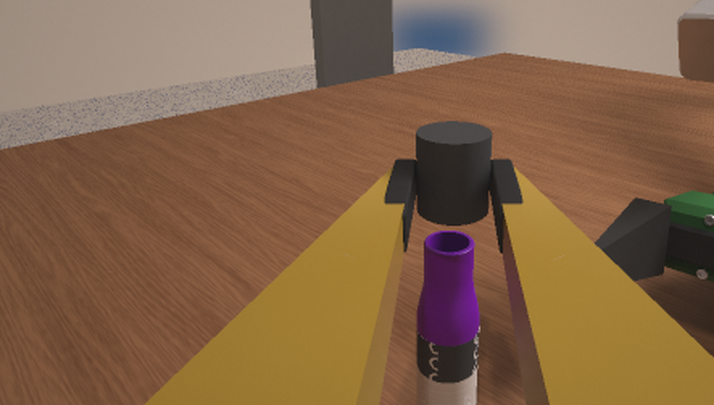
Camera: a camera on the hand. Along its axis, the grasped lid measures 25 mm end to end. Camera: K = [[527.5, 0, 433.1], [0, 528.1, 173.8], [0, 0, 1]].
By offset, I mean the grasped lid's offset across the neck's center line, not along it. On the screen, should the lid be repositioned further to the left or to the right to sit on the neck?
It should be repositioned further to the left.

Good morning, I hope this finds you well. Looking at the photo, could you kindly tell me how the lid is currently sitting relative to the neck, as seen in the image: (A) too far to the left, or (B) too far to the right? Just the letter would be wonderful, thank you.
B

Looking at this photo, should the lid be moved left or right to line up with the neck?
It should be moved left.

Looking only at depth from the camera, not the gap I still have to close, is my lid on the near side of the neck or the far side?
It's on the near side.

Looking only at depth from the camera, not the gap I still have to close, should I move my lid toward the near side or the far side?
Toward the far side.

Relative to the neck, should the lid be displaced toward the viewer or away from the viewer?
Away from the viewer
